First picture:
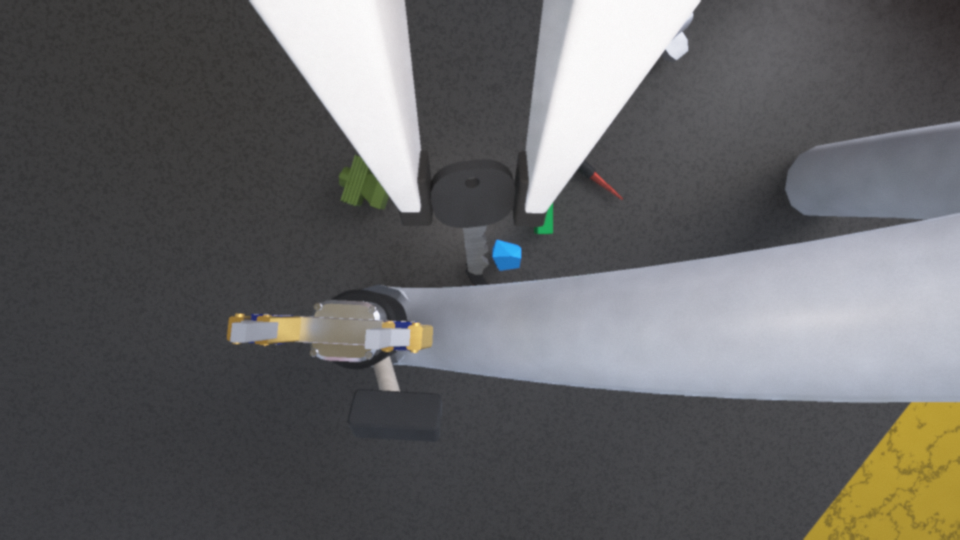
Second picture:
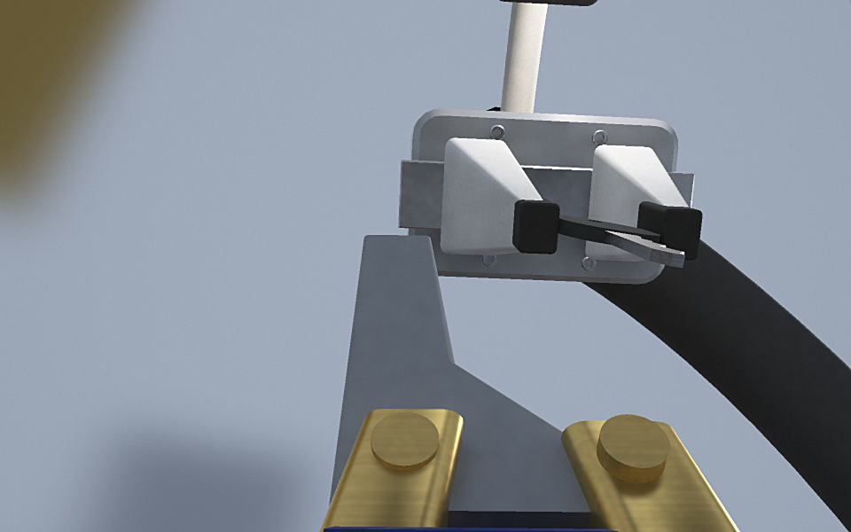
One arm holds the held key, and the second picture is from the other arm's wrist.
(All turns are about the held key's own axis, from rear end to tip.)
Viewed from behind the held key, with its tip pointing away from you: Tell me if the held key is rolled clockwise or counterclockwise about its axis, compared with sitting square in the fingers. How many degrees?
7 deg counterclockwise
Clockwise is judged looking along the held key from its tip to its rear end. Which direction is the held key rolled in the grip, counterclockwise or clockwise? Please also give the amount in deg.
7 deg clockwise
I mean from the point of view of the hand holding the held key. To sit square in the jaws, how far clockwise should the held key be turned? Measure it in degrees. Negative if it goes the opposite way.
7
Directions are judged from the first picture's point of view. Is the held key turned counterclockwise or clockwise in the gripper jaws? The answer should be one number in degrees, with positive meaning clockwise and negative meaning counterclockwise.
-7
